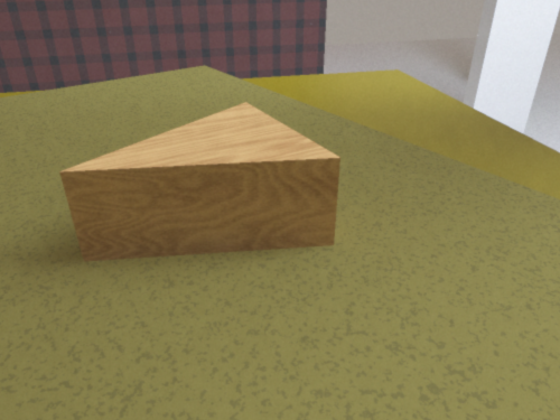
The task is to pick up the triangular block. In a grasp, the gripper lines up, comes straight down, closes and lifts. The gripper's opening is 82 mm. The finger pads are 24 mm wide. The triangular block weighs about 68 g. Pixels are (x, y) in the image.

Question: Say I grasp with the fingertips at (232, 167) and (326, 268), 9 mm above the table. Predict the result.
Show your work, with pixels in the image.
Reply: Way in: a finger hits the triangular block at (209, 117).
Answer: A finger hits the triangular block on the way in.
